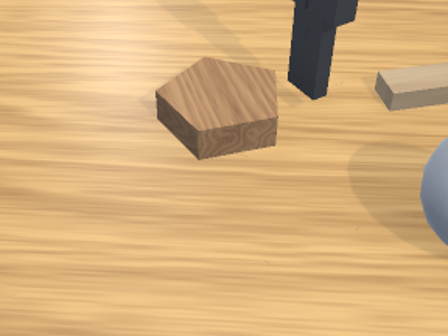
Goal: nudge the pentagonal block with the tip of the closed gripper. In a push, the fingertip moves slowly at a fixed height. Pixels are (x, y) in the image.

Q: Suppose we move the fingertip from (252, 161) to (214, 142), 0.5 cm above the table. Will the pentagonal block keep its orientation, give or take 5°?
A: No
